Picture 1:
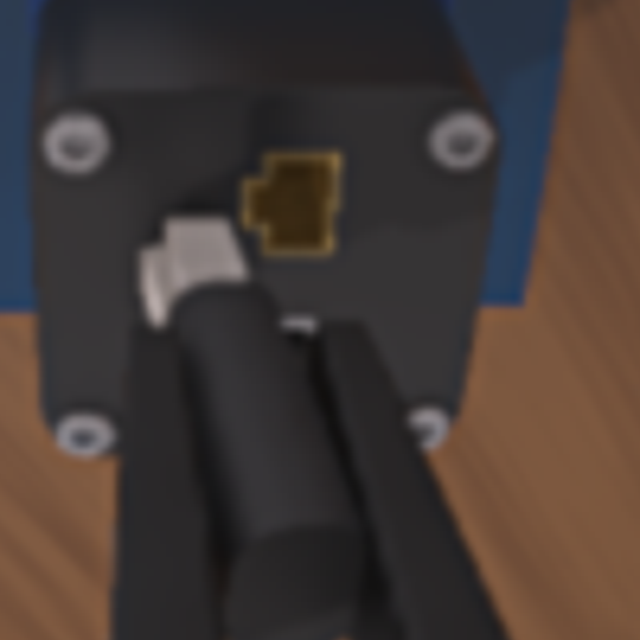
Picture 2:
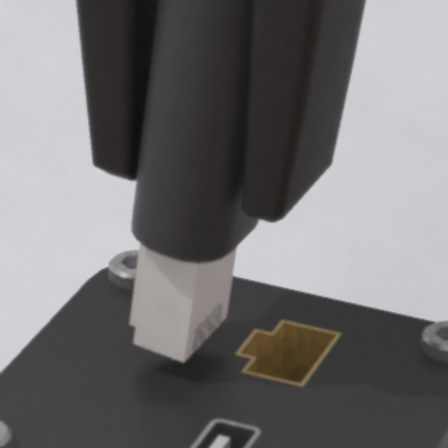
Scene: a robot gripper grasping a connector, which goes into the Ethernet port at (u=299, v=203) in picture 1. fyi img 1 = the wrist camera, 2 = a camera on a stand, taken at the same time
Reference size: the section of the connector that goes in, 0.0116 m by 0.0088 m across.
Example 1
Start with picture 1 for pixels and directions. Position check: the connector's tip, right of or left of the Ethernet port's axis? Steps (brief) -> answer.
Tip at (192, 263), Ethernet port at (299, 203)
Gap along the axis ≈ 3.3 mm
Pushed straight in, it lands at (190, 247)
Its miss has a component of 114.5 px left
Scale that way ≈ 8.88 px/mm
Offset = 114.5 / 8.88 = 12.9 mm
Answer: left

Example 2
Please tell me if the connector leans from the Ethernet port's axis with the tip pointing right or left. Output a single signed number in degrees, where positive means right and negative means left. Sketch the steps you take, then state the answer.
Tip at (192, 263)
50 mm back along its center line: (291, 578)
If it were straight, that would be at (222, 588)
The difference has a component of 70.2 px right
At about 11.45 px/mm, that's 70.2 / 11.45 = 6.1 mm
Its back end leans asin(6.1 / 50) = 7° that way, so its tip points left
Answer: -7

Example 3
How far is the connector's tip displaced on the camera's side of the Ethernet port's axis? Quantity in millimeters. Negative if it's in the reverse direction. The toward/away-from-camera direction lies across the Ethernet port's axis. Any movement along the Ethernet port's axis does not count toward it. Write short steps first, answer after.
Picture 1: tip at (192, 263), Ethernet port at (299, 203)
Picture 2: tip at (180, 331), Ethernet port at (292, 352)
Let g be the gap along the axis, d the offset away from picture 1's camera, and s the offset to the right in picture 1
s ≈ -12.9 mm
In picture 1 it looks 4.1 mm out along the axis: 0.54 g + 0.84 d + 0.06 s = 4.1
In picture 2 it looks 2.2 mm out along the axis: 0.84 g - 0.53 d - 0.11 s = 2.2
Solving: g = 3.3 mm, d = 3.7 mm
Answer: -3.7

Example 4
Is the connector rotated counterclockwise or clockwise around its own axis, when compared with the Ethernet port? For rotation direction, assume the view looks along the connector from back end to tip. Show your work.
Across its tip, its midline runs from (153, 265) to (231, 261)
Matched to the Ethernet port, that would run from (153, 266) to (231, 260)
So it's rolled about 2° clockwise
Answer: clockwise

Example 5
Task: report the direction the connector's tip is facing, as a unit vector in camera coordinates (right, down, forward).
[-0.08, -0.61, 0.79]

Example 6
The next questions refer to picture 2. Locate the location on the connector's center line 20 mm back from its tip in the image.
(200, 190)

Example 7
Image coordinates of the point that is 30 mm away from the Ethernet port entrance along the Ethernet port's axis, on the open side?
(297, 135)

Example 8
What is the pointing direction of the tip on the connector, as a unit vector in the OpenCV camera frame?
[-0.22, 0.82, 0.54]

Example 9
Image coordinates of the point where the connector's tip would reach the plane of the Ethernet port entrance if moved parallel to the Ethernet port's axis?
(180, 354)

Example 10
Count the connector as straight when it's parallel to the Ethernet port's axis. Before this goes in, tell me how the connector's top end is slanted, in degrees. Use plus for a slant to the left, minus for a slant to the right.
-7°

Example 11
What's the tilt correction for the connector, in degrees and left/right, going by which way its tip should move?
7° right

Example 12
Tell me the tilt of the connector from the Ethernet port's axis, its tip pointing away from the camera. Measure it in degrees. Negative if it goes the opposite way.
2
